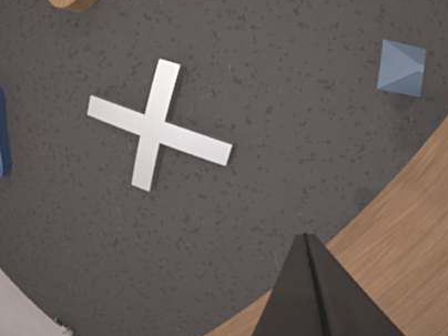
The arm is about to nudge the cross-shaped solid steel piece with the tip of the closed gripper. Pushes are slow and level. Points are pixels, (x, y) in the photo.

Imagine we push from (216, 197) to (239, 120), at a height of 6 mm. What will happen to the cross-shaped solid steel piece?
It slides, and turns counterclockwise by about 30° (seen from above).
